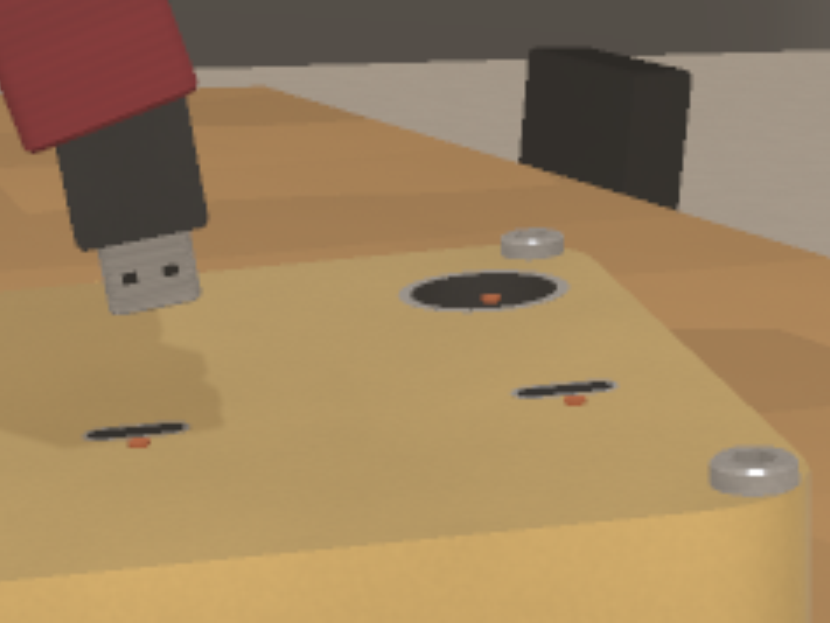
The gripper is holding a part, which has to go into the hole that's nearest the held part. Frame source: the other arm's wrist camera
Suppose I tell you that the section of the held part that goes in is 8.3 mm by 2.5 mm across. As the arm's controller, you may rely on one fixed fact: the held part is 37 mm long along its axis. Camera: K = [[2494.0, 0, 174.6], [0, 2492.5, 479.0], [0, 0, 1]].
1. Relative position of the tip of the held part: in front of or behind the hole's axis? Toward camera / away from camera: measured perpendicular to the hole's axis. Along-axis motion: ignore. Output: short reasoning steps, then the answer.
Tip at (156, 305), hole at (136, 431)
Gap along the axis ≈ 10.9 mm
Pushed straight in, it lands at (166, 422)
Its miss has a component of 6.5 px away from the viewer
Scale that way ≈ 3.2 px/mm
Offset = 6.5 / 3.2 = 2.0 mm
So: behind

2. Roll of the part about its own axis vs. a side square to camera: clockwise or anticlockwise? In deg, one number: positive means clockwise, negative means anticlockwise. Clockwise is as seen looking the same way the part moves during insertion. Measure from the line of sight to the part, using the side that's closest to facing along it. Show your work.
Across its tip, its midline runs from (110, 314) to (201, 295)
Square to the camera, that would run from (110, 313) to (201, 296)
So it's rolled about 1° anticlockwise
So: -1

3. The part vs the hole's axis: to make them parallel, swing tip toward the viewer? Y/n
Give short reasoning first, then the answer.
Tip at (156, 305)
10 mm back along its center line: (135, 198)
If it were straight, that would be at (146, 193)
The difference has a component of 2.2 px toward the viewer
At about 2.27 px/mm, that's 2.2 / 2.27 = 1.0 mm
Its tail end leans asin(1.0 / 10) = 6° that way, so its tip points away from the viewer
So: yes

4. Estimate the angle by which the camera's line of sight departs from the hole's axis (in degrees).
73

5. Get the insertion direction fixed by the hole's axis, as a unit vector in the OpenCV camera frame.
[0.08, 0.95, 0.31]

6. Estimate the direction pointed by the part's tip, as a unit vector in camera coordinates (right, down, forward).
[0.18, 0.90, 0.40]

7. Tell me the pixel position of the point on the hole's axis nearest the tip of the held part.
(125, 313)
